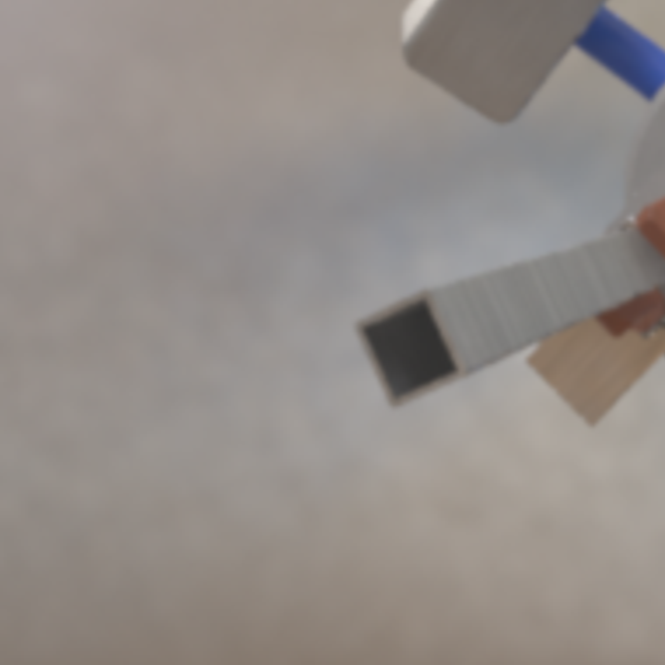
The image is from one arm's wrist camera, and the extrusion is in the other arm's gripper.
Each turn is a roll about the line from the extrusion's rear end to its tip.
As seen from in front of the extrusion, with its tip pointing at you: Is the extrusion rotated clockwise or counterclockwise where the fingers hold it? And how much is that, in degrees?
clockwise, 21 deg

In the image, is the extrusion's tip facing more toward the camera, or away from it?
toward

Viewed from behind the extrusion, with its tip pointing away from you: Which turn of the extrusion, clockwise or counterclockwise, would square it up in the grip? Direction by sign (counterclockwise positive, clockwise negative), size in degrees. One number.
-21

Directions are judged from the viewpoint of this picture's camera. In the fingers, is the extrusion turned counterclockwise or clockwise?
clockwise
